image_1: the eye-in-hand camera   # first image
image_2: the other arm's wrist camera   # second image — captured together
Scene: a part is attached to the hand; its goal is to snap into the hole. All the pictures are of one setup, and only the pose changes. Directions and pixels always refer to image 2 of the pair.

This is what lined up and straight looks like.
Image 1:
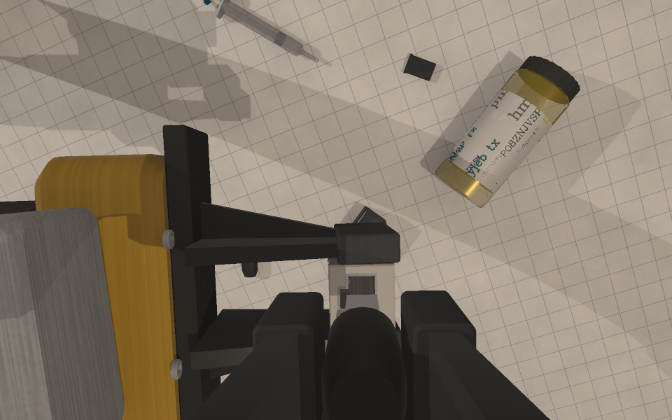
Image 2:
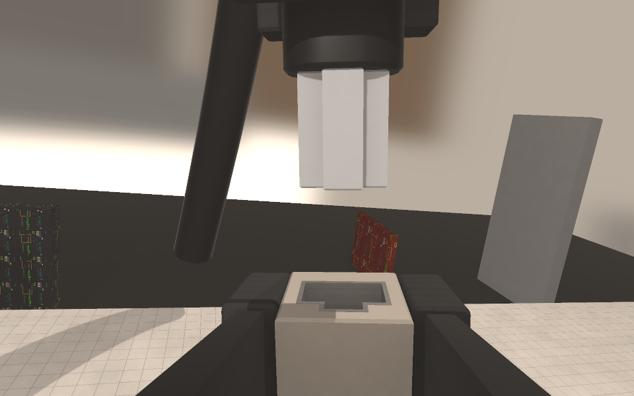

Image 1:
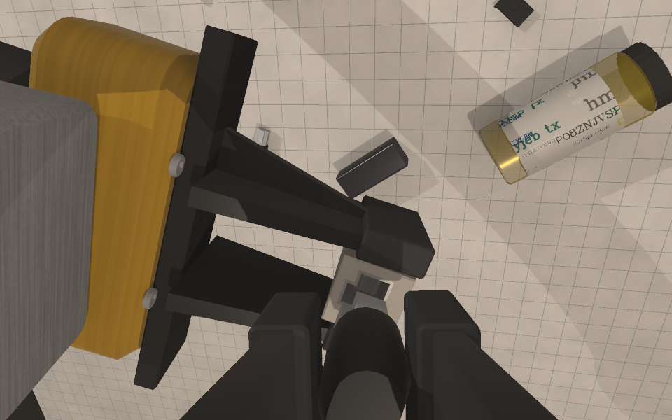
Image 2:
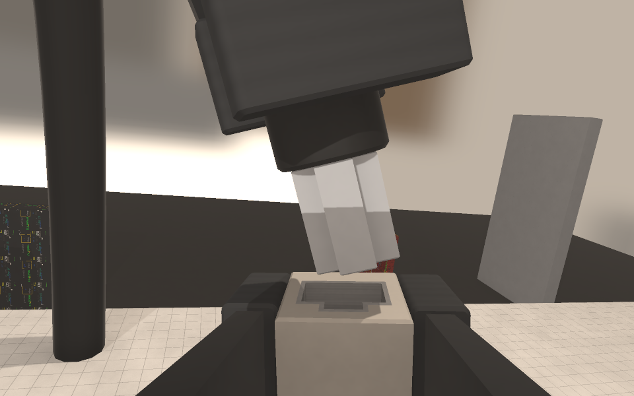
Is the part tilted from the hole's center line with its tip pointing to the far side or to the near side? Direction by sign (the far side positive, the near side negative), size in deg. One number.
0
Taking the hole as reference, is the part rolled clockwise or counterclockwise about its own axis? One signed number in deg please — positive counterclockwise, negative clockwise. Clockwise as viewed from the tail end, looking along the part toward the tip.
0
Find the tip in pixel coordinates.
(357, 259)
